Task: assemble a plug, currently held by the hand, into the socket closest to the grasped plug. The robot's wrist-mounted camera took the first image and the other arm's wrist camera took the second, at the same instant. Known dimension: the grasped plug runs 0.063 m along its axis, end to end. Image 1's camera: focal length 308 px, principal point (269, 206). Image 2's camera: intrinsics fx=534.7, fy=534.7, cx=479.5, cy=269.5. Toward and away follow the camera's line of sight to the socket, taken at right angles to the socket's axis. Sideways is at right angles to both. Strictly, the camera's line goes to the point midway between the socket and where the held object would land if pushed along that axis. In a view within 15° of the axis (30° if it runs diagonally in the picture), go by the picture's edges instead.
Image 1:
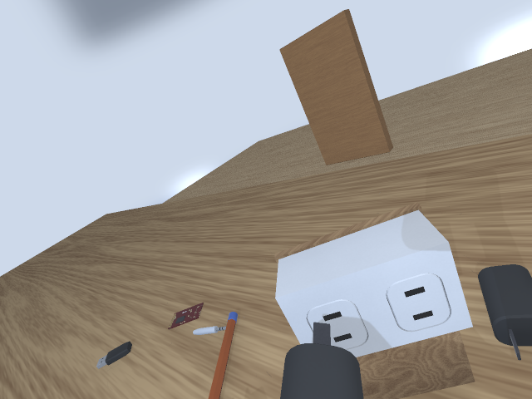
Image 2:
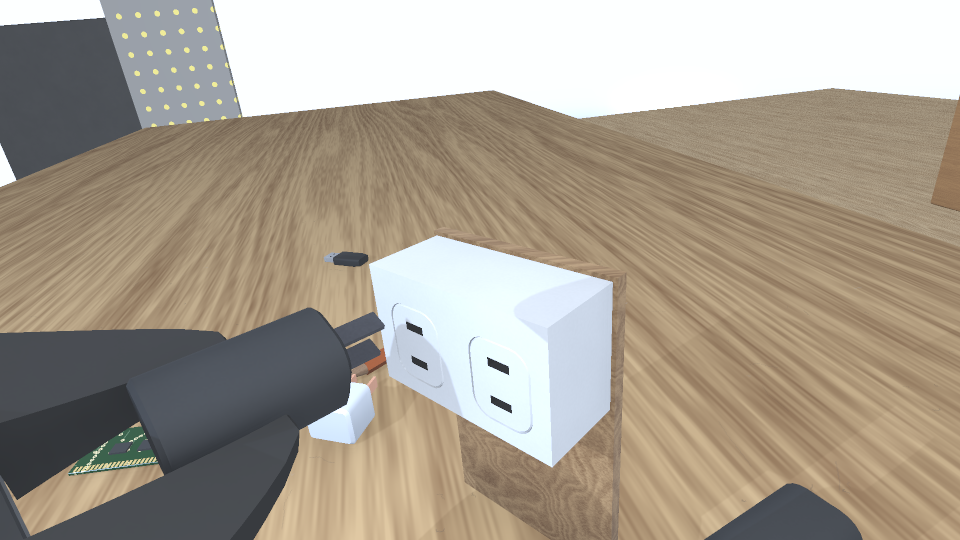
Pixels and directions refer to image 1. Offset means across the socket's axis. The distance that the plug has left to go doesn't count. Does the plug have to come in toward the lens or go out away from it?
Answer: out
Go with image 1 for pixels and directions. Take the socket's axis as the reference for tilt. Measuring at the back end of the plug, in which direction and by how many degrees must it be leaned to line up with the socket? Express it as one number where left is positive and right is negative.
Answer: -5°
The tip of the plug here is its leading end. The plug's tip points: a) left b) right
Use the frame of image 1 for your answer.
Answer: b
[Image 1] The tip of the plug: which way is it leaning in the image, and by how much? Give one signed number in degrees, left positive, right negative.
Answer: -5°
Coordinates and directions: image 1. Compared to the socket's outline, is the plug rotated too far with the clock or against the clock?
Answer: with
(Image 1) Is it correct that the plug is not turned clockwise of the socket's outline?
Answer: No
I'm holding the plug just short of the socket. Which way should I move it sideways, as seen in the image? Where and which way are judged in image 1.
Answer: Right.
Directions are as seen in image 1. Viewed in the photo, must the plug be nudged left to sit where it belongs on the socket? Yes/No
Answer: No
